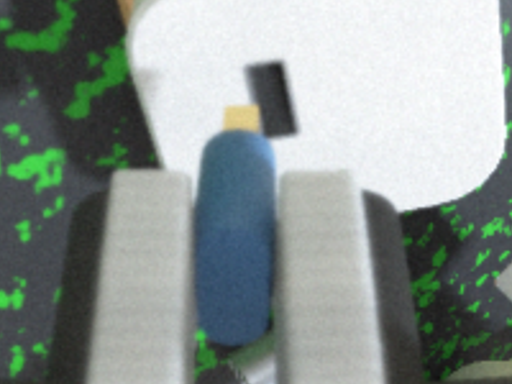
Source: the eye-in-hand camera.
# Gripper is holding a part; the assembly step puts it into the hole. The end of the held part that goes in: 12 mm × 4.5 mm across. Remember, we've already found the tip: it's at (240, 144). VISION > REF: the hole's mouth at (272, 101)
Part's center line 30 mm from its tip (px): (232, 288)
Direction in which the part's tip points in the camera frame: [0.06, -0.35, 0.94]
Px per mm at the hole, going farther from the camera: 5.9
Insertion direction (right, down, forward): [0.02, -0.46, 0.89]
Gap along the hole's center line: 8 mm
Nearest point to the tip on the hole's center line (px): (274, 134)
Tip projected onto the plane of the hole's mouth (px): (240, 110)
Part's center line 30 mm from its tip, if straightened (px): (242, 312)
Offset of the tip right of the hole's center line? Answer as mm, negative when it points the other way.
-5
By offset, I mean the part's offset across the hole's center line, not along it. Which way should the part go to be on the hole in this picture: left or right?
right
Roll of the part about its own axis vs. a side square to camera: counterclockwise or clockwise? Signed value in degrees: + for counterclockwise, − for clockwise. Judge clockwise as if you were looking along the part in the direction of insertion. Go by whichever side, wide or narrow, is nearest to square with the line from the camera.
2.3
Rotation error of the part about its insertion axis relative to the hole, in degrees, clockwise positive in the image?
+11.7
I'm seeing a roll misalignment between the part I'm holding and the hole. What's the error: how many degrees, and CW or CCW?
11.7° CW
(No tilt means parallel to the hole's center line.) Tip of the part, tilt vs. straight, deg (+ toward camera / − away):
-6.9°
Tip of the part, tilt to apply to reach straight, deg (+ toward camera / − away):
6.9°
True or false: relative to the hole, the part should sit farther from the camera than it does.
False
